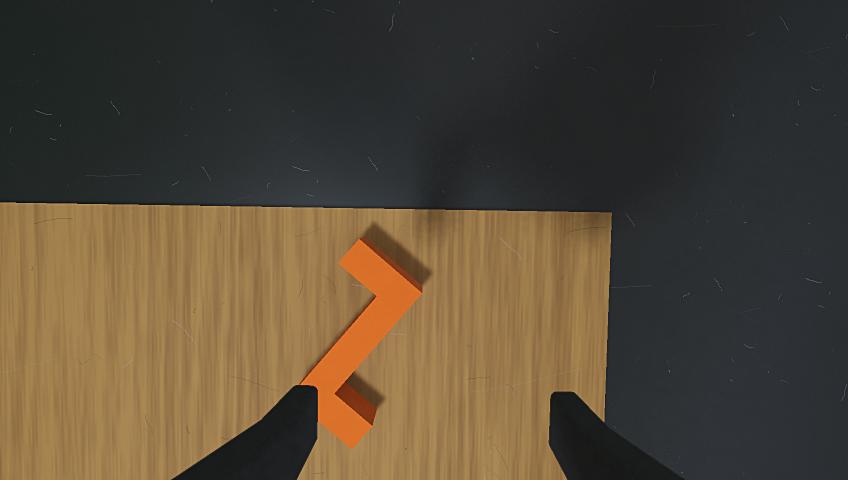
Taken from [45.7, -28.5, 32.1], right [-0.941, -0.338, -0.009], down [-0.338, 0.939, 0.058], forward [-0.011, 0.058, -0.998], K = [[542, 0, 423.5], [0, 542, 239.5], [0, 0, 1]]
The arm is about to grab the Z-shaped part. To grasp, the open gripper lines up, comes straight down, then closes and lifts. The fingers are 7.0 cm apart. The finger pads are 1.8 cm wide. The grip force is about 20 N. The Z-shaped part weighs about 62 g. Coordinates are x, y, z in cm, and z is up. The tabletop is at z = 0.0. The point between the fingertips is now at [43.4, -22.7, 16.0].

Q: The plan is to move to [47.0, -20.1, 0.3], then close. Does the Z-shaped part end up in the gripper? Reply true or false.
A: true

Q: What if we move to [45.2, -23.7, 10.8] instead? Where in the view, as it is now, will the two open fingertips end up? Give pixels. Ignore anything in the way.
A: [310, 324] and [487, 328]

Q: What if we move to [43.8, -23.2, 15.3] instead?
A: [314, 384] and [537, 390]
